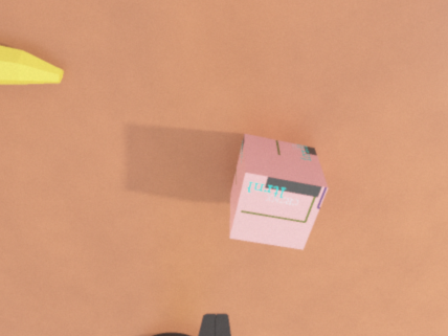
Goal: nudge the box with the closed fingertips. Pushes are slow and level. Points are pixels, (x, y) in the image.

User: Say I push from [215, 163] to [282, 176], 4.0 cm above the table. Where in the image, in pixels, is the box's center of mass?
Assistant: [273, 191]

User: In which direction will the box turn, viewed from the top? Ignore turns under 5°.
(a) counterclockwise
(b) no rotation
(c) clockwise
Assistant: c
